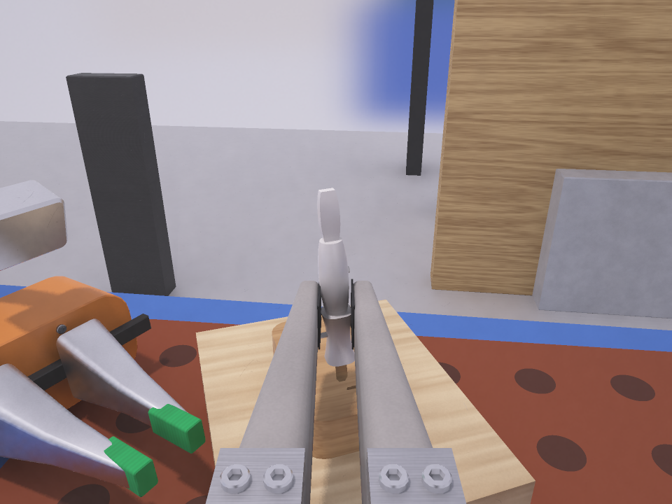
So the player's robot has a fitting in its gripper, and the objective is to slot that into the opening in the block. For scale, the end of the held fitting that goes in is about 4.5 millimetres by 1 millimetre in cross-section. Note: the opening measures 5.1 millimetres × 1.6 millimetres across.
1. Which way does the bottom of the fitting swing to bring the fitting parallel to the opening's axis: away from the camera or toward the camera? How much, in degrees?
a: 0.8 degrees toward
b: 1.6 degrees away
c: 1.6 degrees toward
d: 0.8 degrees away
b

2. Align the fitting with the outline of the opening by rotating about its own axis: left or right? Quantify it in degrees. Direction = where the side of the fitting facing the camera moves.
Can't tell exactly from this view: somewhere between 12.0 degrees left and 18.0 degrees right. A closer look or another angle would help.

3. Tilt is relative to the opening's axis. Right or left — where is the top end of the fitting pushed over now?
It is pushed over to the left.

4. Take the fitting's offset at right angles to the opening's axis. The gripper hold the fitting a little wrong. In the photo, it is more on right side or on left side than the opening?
Left side

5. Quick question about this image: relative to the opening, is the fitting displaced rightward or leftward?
It's displaced leftward.

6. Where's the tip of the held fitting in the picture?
(342, 380)

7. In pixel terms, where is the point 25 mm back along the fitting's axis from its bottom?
(337, 325)

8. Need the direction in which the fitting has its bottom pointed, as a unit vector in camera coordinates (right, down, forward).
[0.07, 0.91, 0.40]

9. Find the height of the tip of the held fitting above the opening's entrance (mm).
3

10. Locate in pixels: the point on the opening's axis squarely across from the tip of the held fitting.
(352, 381)

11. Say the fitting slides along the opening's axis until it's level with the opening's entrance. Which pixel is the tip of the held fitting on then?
(341, 386)

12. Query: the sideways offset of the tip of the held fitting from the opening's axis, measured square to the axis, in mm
4
